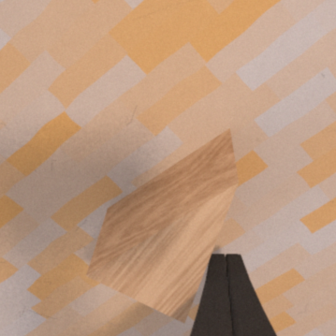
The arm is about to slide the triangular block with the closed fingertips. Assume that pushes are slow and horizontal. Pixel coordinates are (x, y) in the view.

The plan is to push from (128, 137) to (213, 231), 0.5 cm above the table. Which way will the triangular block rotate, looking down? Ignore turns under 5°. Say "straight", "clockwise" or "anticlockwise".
clockwise
